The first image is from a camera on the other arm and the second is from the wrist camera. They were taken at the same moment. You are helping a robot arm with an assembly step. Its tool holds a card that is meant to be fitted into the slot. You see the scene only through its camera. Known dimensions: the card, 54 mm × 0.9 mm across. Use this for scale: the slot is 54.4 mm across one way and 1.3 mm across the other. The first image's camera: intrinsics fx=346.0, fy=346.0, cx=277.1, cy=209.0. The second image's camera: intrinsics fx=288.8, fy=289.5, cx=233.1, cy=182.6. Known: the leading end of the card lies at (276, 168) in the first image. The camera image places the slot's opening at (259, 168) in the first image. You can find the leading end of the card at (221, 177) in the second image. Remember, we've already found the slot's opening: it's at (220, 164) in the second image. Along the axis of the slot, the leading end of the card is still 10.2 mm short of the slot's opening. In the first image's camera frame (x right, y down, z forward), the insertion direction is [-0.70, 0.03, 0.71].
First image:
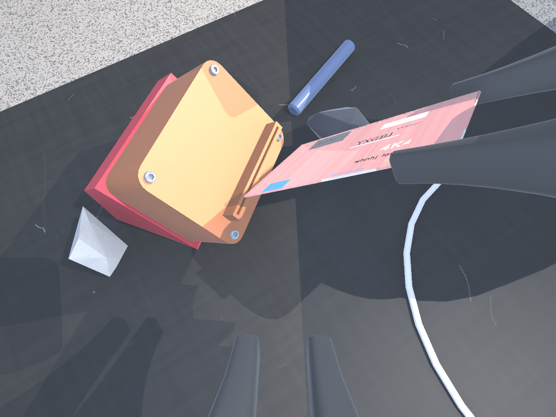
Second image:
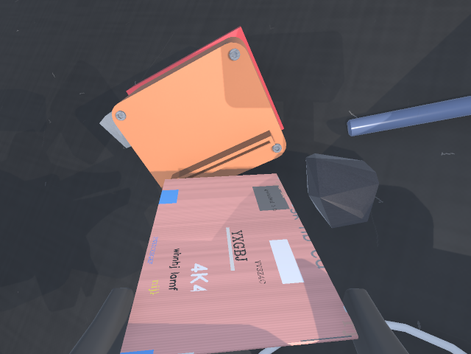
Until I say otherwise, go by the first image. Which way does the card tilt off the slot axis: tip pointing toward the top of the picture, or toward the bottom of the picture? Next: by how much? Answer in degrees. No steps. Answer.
4° down

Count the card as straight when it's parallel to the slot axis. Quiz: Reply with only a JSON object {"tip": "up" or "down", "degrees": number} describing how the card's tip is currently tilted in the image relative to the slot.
{"tip": "down", "degrees": 4}

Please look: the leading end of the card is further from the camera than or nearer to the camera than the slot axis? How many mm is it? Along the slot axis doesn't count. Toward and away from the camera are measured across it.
2 mm further

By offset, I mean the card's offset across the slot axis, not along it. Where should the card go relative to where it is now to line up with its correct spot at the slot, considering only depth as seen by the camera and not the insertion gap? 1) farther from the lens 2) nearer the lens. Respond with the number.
2

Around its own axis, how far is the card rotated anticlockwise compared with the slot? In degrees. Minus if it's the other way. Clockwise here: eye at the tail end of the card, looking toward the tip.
-26

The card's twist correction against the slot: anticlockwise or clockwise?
The twist correction is anticlockwise.

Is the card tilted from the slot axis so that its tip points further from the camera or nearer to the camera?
nearer

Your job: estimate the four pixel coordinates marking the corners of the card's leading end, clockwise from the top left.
(245, 194), (300, 145), (301, 147), (246, 196)

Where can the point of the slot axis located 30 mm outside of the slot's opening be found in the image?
(303, 160)

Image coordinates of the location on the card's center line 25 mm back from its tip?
(317, 157)

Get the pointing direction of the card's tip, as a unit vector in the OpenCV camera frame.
[-0.74, 0.11, 0.66]

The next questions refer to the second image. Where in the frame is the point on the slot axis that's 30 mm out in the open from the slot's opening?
(217, 195)

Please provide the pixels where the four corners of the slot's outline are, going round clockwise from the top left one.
(176, 182), (267, 141), (268, 144), (177, 184)

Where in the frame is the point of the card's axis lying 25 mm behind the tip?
(224, 204)

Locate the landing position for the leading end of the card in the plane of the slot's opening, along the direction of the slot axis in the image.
(222, 167)

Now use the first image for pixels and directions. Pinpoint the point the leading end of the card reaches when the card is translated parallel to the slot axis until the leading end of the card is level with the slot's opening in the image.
(262, 170)

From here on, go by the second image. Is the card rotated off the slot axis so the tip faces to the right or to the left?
left
